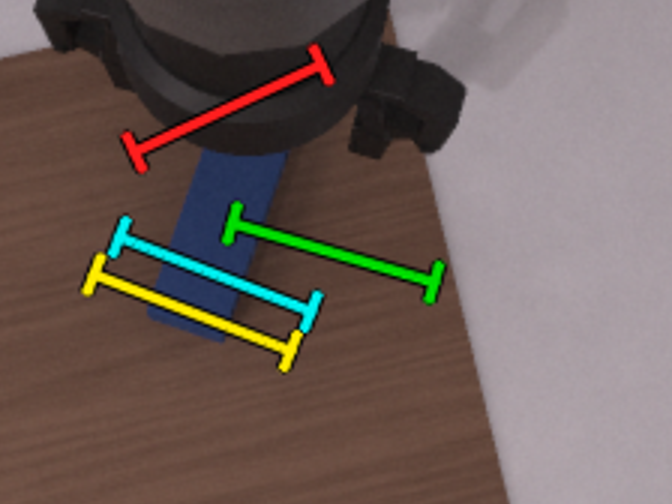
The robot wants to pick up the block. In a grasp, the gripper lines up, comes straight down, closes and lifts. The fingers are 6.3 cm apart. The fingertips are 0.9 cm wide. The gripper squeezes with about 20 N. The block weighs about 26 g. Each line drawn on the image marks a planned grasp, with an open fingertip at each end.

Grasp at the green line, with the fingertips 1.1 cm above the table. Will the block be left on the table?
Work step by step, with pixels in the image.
Open fingertips: [232, 223] and [434, 282]
Way in: a finger hits the block at [222, 230].
Answer: Yes
